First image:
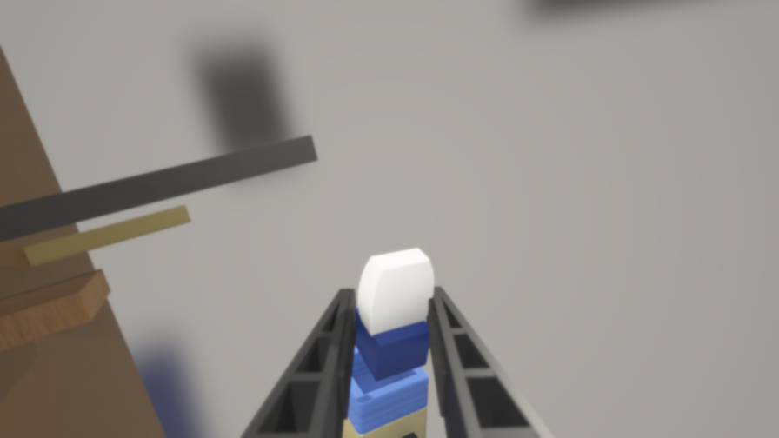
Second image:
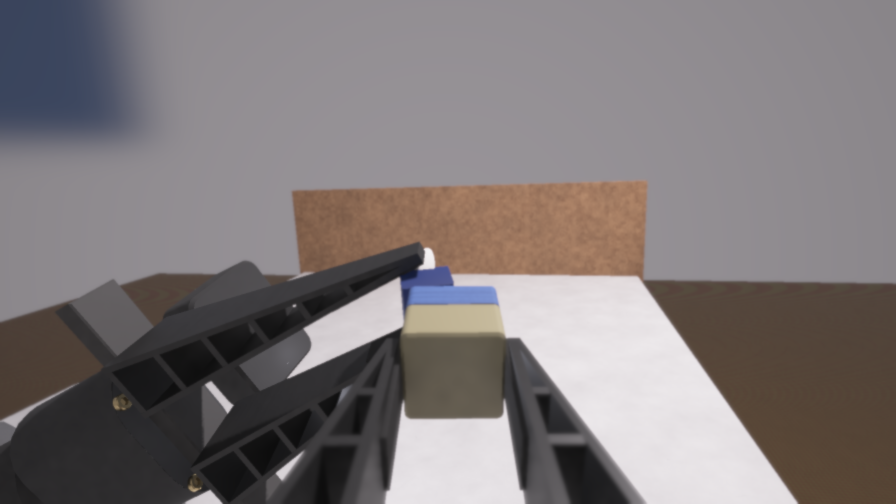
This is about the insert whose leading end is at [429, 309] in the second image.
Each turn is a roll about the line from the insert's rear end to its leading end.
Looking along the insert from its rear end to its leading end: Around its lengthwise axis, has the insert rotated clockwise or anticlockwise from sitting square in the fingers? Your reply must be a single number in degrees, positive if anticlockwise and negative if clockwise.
26
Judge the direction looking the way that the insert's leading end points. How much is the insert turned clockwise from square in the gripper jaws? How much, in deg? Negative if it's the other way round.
-26
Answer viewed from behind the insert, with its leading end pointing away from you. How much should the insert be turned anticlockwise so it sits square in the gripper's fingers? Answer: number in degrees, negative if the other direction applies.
-26
